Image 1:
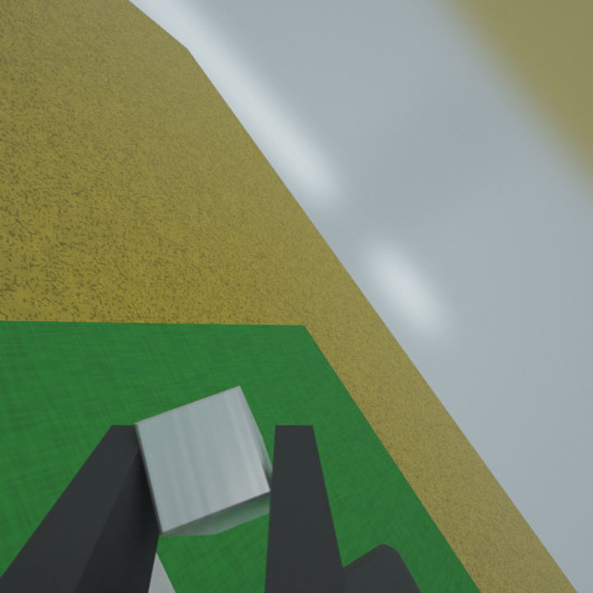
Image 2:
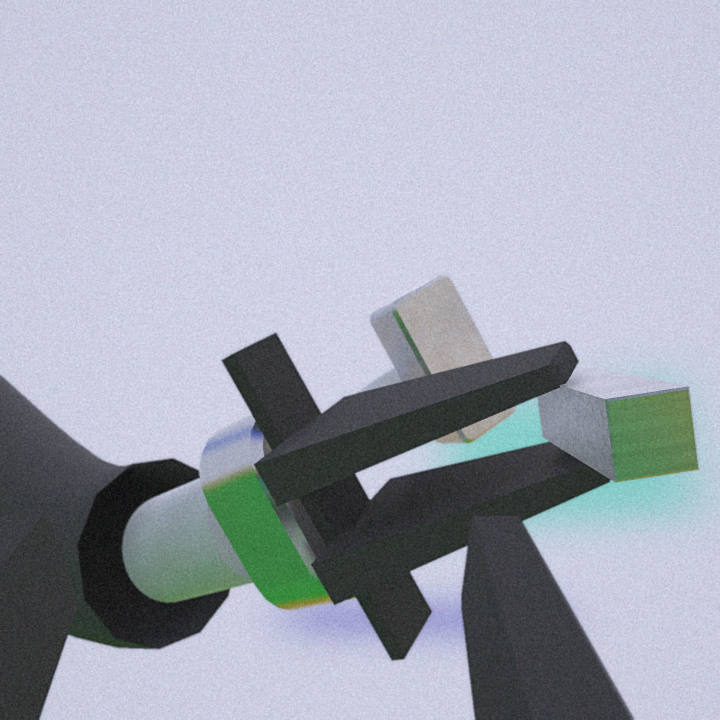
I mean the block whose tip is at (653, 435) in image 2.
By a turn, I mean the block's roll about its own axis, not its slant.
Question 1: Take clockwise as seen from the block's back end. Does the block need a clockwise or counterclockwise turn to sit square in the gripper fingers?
Clockwise

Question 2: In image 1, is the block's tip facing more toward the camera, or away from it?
Away

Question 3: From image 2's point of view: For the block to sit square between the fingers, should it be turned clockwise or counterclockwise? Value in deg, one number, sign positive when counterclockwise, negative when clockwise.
+20
